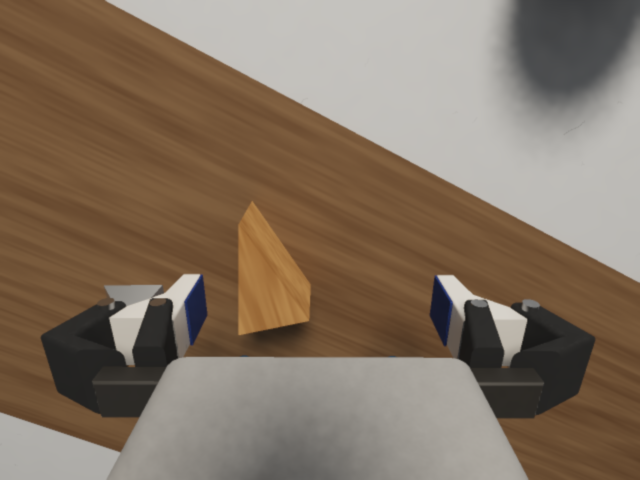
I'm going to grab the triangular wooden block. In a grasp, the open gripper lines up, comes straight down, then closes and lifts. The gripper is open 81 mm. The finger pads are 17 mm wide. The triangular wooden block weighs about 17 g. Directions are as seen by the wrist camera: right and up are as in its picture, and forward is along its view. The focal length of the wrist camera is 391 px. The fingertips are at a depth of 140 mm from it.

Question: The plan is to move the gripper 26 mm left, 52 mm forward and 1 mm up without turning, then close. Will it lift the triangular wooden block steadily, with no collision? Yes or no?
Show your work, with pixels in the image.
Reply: Open fingertips: (184, 278) and (349, 278)
Their height above the table: 10 mm
Way in: clear.
The fingers overlap it by 24 mm from their tips.
Width at the pads: 29 mm
Once gripped, the pads press on it about 20° from head-on.
Weight: about 17 g
Center of mass: (267, 278), 5 mm horizontally from the middle of where it's gripped
The pads can hold that.
Answer: Yes

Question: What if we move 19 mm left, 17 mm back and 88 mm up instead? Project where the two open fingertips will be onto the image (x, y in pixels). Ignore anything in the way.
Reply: (129, 23) and (387, 24)

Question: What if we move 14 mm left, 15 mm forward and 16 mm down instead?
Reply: (182, 330) and (386, 331)

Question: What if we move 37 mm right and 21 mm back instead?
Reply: (306, 305) and (573, 305)

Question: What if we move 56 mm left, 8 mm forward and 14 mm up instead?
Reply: (64, 256) and (278, 257)
